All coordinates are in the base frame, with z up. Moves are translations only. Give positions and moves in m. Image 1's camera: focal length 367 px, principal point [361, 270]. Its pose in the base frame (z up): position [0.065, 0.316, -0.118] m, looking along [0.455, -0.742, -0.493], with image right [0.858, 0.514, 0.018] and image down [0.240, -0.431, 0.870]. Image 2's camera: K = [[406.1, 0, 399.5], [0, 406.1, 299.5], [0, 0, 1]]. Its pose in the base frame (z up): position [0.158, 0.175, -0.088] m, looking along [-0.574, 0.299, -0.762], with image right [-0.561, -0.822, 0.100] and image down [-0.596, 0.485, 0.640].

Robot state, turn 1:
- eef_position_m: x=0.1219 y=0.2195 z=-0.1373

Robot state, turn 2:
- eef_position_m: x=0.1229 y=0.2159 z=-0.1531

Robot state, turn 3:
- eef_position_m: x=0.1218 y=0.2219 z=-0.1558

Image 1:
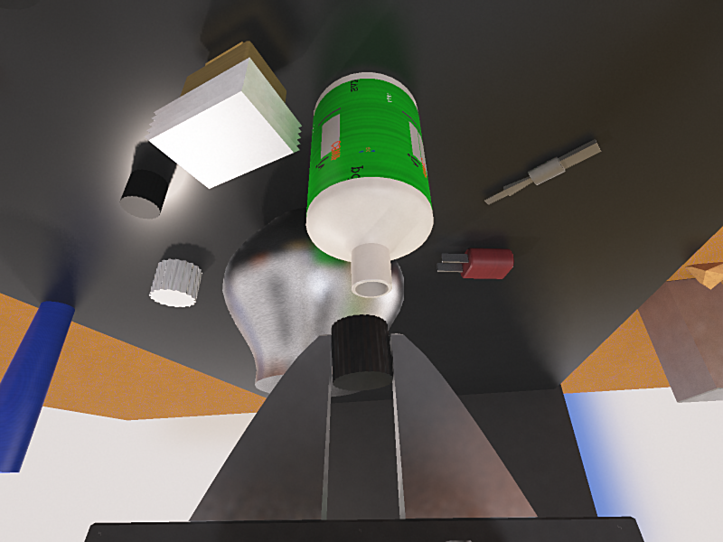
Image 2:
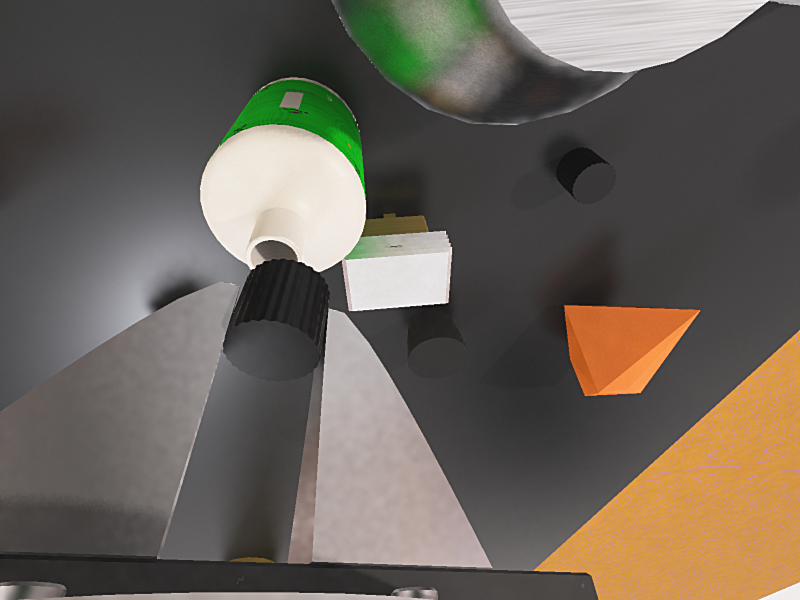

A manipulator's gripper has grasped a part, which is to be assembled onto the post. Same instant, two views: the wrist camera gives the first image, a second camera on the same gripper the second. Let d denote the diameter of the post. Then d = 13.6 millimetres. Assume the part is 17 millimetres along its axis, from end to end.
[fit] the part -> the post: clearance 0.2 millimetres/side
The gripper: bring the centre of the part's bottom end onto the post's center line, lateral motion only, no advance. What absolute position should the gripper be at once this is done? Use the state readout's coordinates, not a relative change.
x=0.1245 y=0.2257 z=-0.1558
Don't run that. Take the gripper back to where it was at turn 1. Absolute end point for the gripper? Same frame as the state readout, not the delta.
x=0.1219 y=0.2195 z=-0.1373
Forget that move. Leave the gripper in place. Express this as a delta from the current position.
x=0.0000 y=0.0000 z=0.0000
